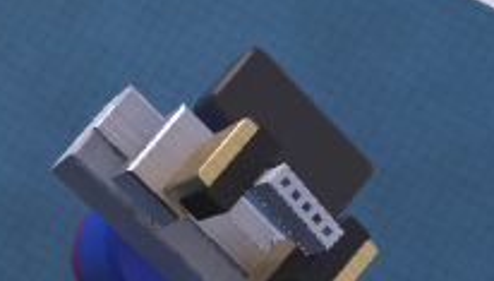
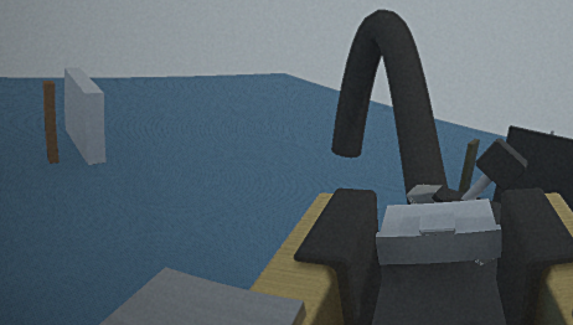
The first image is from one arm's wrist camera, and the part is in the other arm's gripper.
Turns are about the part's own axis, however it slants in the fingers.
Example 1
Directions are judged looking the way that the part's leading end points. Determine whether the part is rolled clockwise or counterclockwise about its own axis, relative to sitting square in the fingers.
Counterclockwise
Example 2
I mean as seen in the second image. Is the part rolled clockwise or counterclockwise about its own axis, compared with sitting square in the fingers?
Counterclockwise
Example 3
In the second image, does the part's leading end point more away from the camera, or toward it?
Away
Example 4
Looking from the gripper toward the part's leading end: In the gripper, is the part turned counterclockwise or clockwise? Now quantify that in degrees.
4 deg counterclockwise
